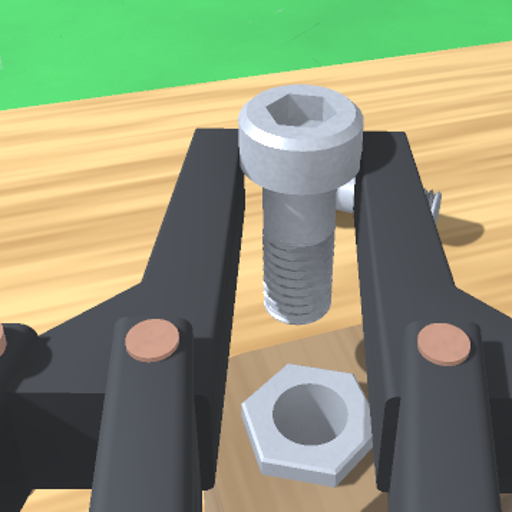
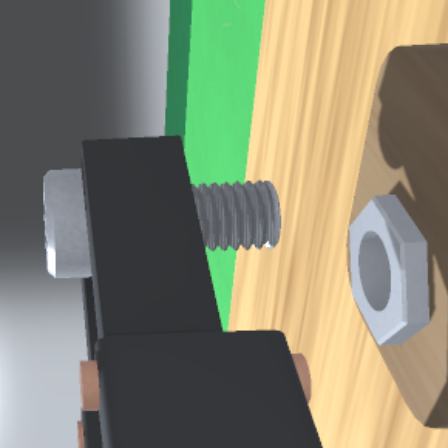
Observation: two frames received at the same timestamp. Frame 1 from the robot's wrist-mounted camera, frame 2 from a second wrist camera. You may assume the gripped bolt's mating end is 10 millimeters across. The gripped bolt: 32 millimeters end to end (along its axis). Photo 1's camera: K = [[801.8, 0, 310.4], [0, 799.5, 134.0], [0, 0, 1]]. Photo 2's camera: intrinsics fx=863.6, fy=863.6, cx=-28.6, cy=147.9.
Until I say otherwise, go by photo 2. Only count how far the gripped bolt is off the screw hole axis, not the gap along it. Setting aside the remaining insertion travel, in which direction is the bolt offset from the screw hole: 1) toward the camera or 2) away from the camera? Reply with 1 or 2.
2
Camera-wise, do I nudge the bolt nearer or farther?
nearer
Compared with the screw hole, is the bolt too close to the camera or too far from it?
Too far
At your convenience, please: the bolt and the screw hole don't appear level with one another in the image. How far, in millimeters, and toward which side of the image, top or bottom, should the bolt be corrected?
Toward the bottom, 8 mm
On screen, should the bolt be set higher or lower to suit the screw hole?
lower
